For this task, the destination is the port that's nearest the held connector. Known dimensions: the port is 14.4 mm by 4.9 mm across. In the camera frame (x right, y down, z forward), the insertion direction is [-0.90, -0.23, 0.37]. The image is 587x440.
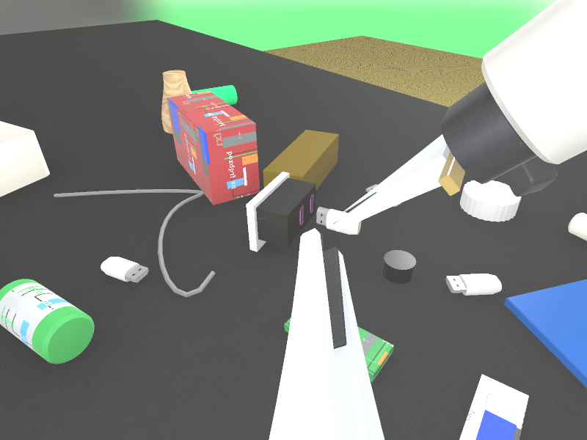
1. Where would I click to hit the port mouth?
(301,216)
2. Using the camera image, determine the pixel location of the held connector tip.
(317,215)
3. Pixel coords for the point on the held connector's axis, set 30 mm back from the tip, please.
(354,225)
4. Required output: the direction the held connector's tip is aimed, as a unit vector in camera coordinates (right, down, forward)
[-0.90, -0.25, 0.36]
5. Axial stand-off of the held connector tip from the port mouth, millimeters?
13.5 mm
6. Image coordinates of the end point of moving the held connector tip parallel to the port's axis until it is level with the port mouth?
(301,211)
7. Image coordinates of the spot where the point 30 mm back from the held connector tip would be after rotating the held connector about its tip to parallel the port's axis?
(355,224)
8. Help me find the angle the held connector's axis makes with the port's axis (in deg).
1 degree
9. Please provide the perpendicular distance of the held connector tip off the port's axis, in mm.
4.1 mm
